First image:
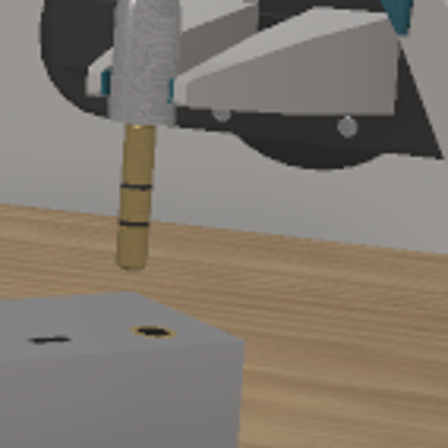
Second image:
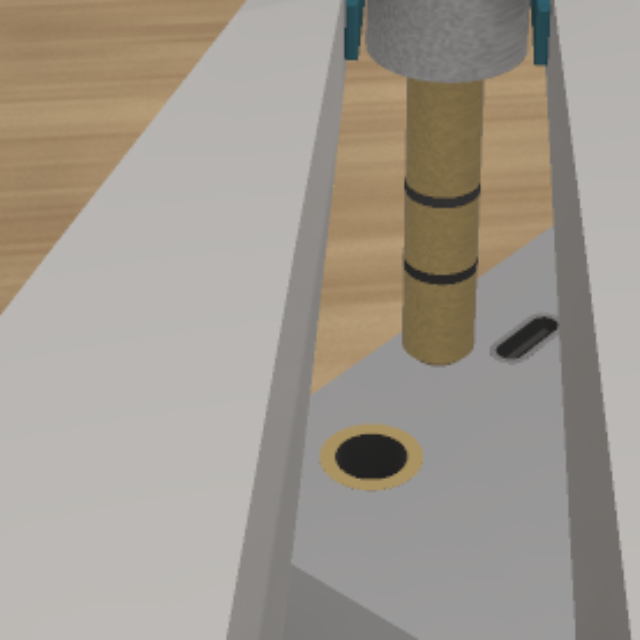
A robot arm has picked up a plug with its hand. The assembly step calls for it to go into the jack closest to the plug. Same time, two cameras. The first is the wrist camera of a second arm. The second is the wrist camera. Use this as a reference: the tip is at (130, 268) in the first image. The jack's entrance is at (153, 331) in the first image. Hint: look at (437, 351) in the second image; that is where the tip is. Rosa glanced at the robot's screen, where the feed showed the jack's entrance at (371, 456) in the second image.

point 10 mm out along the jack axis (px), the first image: (156, 282)
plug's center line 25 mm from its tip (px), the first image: (139, 145)
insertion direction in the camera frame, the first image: [-0.07, 1.00, 0.03]
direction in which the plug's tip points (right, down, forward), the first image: [-0.07, 1.00, 0.03]
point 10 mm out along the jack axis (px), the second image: (372, 365)
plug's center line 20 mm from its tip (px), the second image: (443, 152)
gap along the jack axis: 12 mm
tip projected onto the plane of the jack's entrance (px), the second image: (434, 460)
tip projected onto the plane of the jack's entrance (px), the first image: (126, 326)
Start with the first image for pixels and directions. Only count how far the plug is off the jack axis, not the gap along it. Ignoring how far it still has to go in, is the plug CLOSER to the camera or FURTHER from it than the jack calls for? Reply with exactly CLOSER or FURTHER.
FURTHER
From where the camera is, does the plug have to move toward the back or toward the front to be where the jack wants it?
front
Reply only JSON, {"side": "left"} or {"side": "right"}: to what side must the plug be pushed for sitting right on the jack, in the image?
{"side": "right"}
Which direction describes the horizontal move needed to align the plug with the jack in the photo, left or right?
Right
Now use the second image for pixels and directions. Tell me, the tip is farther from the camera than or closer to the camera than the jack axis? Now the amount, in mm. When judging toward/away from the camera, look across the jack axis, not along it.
0 mm
